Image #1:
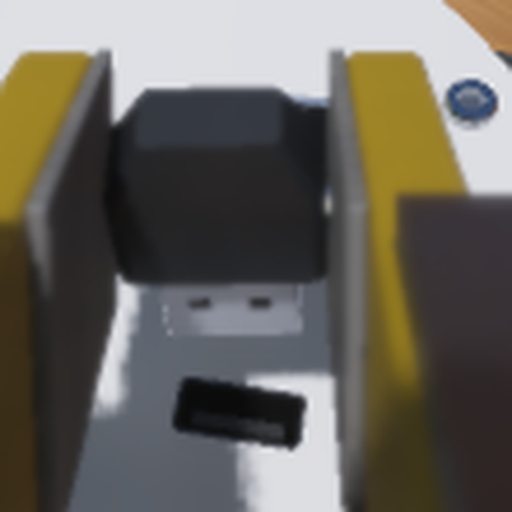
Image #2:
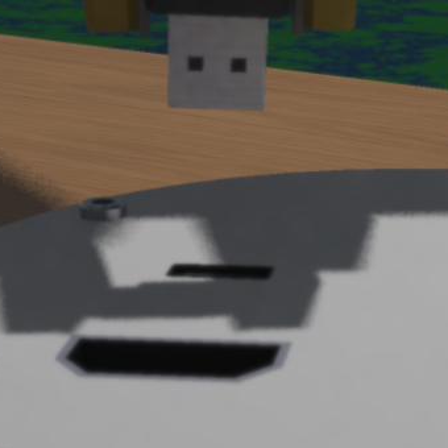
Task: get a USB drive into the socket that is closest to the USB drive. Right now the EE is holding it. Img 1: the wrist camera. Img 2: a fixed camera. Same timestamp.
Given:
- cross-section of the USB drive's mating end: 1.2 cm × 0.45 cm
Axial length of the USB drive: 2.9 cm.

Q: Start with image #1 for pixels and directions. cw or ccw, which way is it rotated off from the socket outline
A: ccw
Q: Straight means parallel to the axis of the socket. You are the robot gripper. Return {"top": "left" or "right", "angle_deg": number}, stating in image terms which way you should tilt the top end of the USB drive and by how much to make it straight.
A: {"top": "right", "angle_deg": 2}
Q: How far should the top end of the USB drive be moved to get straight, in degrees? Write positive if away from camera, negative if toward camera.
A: -3°
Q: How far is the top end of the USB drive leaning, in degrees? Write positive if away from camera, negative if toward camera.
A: +3°
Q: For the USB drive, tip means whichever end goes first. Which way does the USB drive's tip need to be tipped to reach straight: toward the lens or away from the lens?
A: Away from the lens, by 3°.
